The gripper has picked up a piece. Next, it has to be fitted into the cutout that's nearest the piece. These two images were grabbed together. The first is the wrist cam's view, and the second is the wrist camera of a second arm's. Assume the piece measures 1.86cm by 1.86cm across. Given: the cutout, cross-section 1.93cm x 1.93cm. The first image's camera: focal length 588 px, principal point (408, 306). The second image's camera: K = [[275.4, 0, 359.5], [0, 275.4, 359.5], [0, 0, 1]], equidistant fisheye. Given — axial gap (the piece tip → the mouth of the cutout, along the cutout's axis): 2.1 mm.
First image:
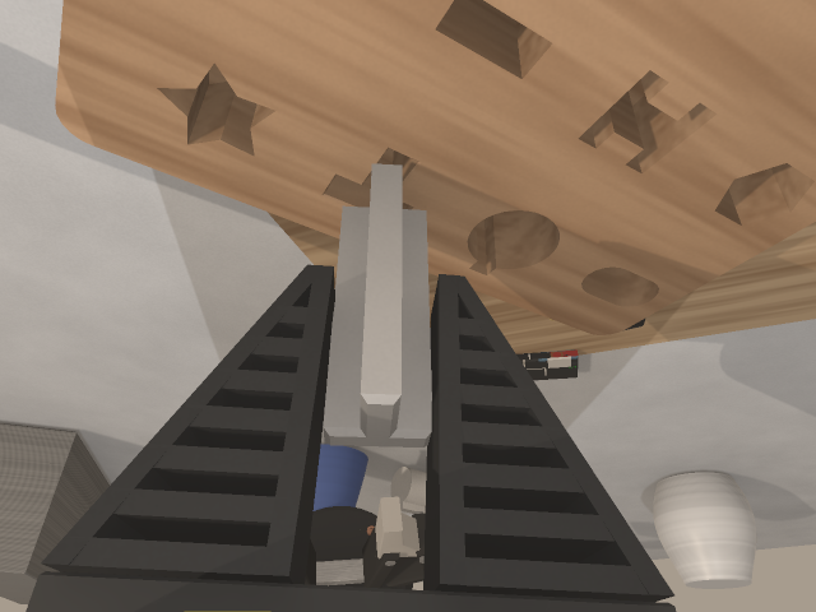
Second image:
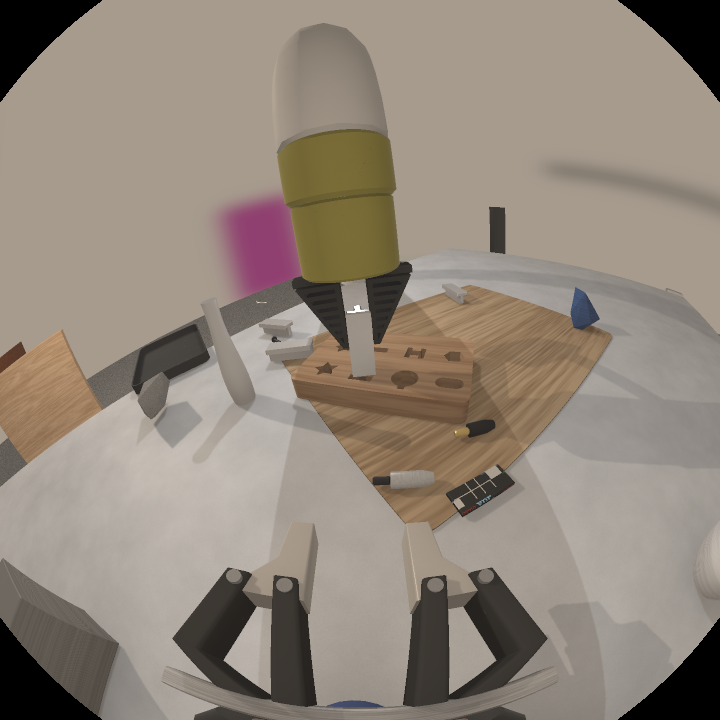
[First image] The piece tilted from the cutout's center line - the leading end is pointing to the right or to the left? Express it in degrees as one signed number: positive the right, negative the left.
-2
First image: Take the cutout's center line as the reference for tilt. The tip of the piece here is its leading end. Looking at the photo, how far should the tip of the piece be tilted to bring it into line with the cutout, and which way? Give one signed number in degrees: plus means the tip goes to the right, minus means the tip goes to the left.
2°
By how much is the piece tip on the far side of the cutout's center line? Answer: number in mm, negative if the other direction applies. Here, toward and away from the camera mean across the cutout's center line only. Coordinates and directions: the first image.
0.5
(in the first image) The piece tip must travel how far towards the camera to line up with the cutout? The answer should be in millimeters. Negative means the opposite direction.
0.5
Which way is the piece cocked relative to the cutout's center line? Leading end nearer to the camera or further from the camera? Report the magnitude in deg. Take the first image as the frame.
3° further
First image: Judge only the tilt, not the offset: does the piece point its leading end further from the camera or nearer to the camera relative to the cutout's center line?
further
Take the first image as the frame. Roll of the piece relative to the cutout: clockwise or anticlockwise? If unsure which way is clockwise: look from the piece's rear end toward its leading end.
anticlockwise
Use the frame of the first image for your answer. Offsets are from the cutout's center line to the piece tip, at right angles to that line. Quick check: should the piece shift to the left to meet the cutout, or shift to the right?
It should shift to the left.
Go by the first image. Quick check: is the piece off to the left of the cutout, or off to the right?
It's off to the right.
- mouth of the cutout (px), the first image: (382, 185)
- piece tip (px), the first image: (385, 194)
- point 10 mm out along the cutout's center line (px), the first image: (379, 219)
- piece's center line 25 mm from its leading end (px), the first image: (382, 284)
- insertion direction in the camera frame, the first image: [0.04, -0.83, 0.55]
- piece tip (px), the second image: (363, 371)
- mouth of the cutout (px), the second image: (363, 373)
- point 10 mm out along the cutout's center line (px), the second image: (361, 363)
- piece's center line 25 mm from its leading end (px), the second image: (361, 344)
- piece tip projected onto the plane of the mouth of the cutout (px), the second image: (364, 373)
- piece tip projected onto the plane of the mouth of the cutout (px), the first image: (385, 187)
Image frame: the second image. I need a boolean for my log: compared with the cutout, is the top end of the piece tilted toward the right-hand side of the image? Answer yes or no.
yes
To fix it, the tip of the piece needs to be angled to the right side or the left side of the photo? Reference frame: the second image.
It needs to be angled to the right side.
